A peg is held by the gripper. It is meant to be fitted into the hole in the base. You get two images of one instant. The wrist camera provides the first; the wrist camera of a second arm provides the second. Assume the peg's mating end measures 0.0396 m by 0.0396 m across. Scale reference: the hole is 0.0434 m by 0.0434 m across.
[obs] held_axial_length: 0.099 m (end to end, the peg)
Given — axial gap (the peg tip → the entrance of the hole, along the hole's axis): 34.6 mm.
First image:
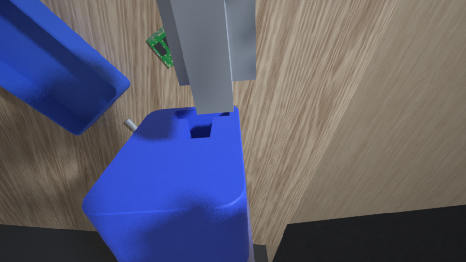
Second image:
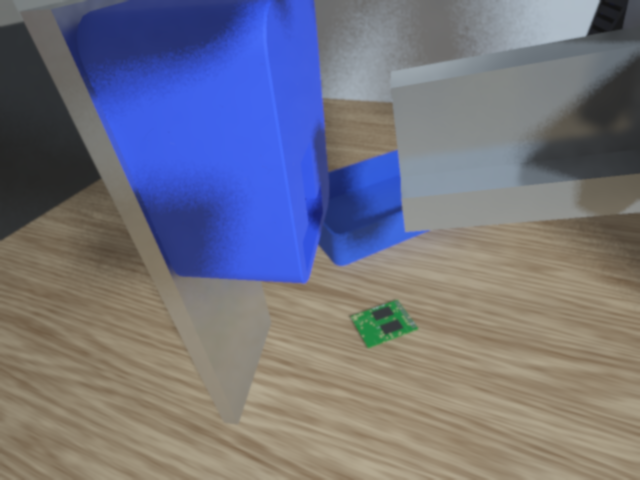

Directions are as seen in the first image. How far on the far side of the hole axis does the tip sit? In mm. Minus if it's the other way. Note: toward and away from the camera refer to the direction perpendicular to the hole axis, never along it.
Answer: -36

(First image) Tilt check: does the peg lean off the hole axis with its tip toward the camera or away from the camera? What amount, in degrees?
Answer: Away, 8 degrees

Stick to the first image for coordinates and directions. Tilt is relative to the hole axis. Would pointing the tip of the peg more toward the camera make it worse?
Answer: No

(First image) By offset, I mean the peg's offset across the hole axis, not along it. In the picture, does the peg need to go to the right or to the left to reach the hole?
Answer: It needs to go to the left.
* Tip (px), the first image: (217, 89)
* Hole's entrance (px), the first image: (199, 121)
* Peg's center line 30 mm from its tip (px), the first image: (207, 20)
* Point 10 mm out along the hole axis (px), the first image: (196, 108)
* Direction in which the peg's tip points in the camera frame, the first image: [0.08, 0.77, 0.63]
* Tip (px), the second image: (398, 143)
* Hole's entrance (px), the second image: (311, 199)
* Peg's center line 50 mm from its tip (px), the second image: (576, 119)
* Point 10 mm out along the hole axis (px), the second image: (334, 199)
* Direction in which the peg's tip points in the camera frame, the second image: [-0.97, 0.08, 0.23]
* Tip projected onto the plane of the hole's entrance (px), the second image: (291, 144)
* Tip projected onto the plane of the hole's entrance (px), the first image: (223, 147)
